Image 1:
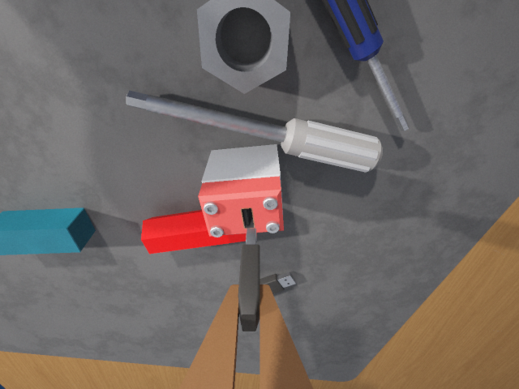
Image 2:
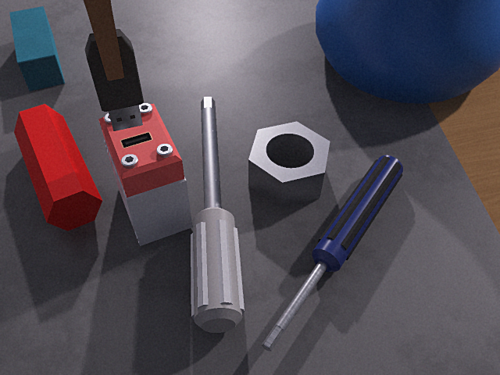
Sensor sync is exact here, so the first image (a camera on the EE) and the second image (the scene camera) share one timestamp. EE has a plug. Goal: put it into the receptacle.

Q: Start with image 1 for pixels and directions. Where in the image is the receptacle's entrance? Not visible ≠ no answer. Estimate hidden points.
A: (247,218)
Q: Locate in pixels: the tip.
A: (251,237)
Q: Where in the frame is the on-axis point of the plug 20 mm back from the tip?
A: (250,271)
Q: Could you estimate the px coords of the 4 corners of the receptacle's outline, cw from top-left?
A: (241,209), (251,208), (254,227), (244,228)
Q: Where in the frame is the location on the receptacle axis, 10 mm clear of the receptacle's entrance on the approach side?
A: (247,232)
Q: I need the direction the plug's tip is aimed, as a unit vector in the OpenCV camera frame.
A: [0.00, -0.57, 0.82]
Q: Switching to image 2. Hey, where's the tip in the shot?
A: (127,125)
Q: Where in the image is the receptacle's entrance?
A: (136,140)
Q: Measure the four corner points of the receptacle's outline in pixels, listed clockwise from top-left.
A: (120,140), (148,132), (152,139), (123,148)
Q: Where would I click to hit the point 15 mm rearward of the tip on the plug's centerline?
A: (120,96)
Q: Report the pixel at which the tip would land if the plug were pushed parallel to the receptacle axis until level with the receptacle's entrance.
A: (132,144)
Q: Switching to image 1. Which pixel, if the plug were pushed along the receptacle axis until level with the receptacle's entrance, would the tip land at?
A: (252,221)
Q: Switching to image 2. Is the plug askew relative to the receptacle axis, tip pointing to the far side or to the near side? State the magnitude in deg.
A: 0.0 degrees
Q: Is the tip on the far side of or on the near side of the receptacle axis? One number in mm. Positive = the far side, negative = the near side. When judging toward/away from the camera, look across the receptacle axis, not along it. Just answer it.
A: -2.1
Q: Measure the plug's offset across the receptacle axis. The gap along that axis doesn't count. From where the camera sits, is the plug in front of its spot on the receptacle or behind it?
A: in front
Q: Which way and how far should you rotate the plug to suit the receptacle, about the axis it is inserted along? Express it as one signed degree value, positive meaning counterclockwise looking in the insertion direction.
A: +5.8°
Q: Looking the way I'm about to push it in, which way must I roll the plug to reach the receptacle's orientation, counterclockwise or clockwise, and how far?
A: Counterclockwise, 5.8°.
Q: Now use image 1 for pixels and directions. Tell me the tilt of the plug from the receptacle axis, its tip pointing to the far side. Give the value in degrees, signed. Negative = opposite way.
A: 0.0
